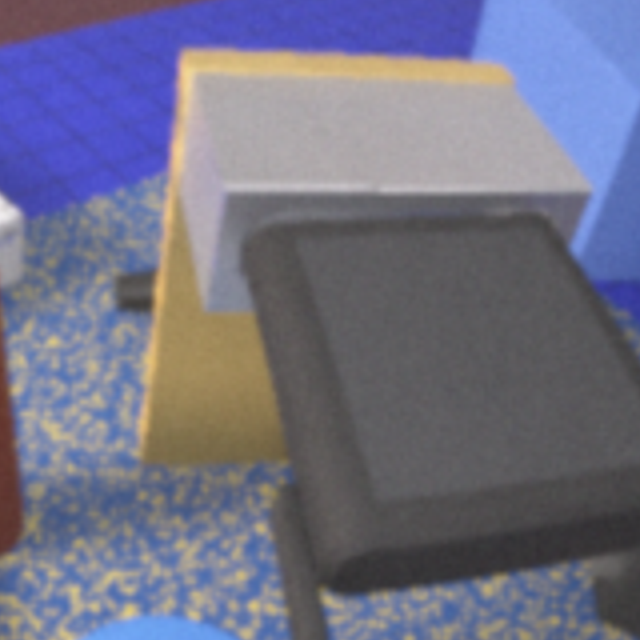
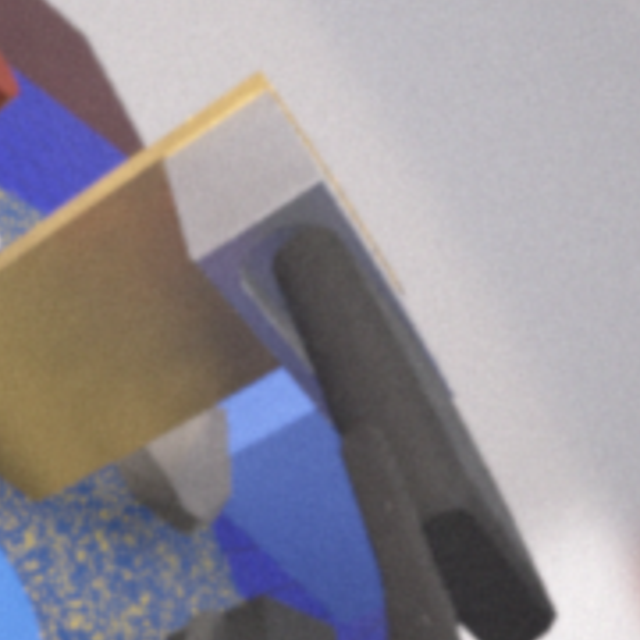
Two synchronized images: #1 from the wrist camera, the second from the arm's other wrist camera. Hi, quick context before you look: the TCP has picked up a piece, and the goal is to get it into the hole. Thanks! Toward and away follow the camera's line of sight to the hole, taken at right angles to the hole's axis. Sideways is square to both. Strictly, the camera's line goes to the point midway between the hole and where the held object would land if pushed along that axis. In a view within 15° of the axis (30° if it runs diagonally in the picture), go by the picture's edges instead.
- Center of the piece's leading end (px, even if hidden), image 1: (404, 244)
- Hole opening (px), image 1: (407, 252)
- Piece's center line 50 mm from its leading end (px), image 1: (527, 528)
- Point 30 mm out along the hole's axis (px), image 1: (474, 400)
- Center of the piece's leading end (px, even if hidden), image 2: (363, 327)
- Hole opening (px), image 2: (343, 337)
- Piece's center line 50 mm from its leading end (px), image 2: (479, 577)
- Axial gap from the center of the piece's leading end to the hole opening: 3.2 mm
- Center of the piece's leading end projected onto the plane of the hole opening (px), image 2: (358, 315)
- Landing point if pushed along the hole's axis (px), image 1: (397, 230)
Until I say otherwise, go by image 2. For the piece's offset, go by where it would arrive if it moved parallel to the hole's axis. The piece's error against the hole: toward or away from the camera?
Toward
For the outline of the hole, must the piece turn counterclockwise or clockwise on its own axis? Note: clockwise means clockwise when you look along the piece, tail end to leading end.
Clockwise
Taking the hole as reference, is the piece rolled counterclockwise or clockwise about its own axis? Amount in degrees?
Counterclockwise, 3°
